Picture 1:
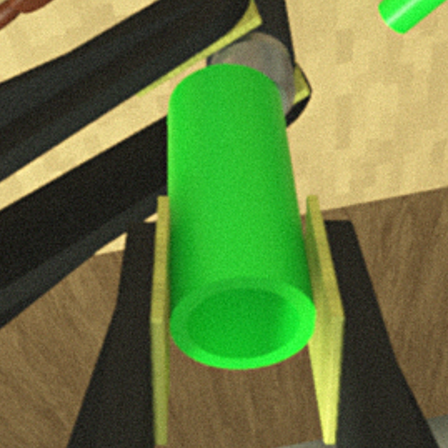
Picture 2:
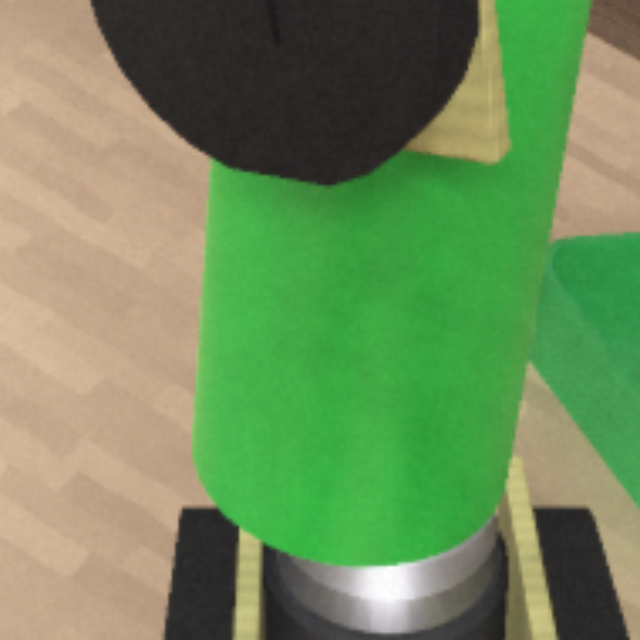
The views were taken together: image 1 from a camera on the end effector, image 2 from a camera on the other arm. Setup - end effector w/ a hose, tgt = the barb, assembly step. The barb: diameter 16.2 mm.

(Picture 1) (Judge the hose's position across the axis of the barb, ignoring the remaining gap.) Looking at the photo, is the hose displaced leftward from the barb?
Yes
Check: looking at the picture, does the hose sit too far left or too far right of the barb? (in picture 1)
Too far left
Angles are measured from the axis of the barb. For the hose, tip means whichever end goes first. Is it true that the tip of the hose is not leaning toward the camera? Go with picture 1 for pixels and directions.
No
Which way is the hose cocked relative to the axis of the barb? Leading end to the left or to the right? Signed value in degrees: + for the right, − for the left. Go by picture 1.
-1
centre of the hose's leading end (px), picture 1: (224, 107)
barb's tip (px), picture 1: (254, 103)
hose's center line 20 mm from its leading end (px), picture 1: (231, 184)
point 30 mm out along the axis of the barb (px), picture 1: (265, 214)
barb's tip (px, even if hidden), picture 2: (389, 419)
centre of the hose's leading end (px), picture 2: (349, 452)
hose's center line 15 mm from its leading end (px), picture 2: (371, 275)
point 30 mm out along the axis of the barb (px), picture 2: (399, 49)
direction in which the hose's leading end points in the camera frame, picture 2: [-0.08, 0.87, 0.48]
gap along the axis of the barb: 1.3 mm
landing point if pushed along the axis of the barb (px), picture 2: (349, 466)
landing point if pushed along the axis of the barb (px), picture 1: (224, 103)
